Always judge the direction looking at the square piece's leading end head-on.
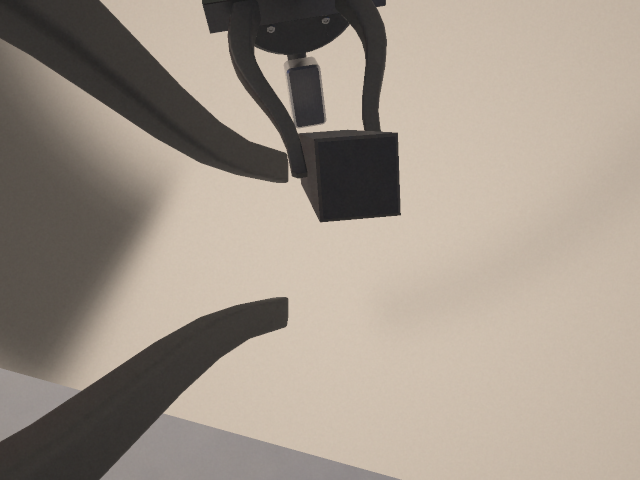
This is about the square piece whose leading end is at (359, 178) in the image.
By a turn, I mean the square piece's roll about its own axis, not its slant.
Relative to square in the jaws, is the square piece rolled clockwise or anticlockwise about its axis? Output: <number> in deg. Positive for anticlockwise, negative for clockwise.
-5.4
